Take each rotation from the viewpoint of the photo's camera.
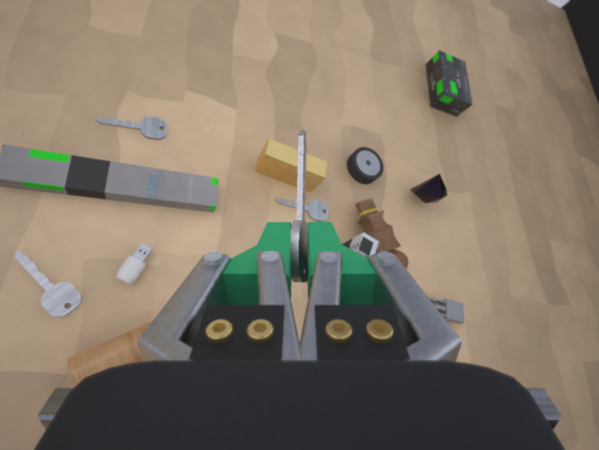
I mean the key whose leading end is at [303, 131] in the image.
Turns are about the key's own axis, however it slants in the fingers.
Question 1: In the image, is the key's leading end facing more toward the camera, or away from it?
away
